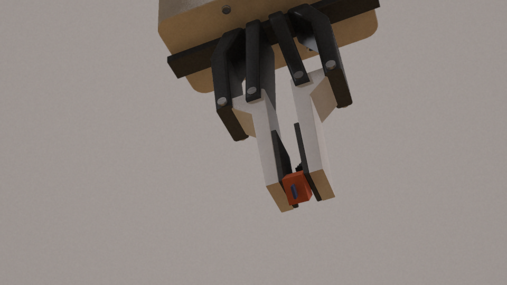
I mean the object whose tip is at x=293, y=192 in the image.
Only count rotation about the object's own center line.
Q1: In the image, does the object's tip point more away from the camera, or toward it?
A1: Toward

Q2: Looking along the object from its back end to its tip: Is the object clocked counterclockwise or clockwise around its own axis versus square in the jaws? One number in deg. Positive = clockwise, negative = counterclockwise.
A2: -2
